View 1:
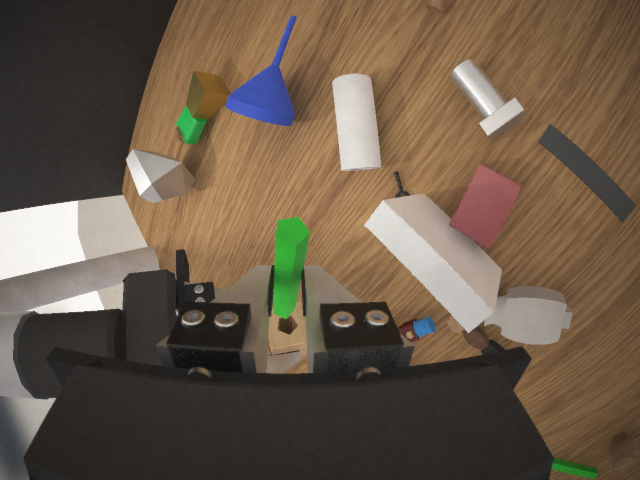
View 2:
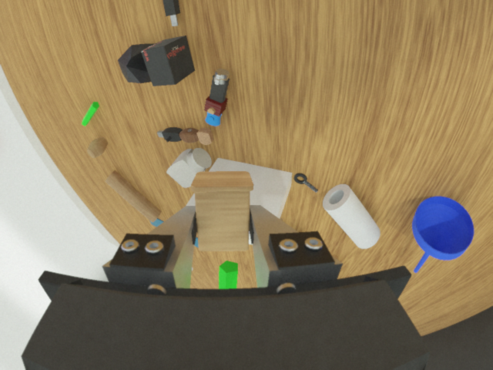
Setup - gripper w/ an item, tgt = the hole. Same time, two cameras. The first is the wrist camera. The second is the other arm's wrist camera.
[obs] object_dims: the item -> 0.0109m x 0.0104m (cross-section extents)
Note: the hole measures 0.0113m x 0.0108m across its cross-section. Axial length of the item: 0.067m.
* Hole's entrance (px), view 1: (287,324)
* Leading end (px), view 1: (283,308)
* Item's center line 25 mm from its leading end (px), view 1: (285,287)
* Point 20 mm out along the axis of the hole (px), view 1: (286,310)
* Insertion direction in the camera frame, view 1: [-0.05, 0.60, 0.80]
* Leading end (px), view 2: (229,266)
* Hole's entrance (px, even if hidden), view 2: (223,239)
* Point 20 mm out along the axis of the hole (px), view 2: (224,269)
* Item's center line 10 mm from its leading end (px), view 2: (228,279)
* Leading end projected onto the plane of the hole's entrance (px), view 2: (228,240)
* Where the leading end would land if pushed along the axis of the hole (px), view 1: (284,320)

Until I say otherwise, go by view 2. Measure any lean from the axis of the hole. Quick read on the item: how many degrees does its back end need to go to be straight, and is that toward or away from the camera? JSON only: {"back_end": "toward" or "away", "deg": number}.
{"back_end": "toward", "deg": 3}

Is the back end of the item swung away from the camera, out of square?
Yes

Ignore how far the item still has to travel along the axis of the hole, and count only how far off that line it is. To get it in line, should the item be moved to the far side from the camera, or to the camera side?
To the far side from the camera, 1.0 mm.

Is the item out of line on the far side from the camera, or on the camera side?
On the camera side, 1.0 mm.

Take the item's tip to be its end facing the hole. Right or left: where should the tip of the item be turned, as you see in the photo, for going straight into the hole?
left

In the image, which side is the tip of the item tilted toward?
Right

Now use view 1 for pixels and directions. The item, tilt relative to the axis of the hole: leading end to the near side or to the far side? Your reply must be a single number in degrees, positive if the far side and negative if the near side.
3

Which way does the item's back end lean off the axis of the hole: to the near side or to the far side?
Near side
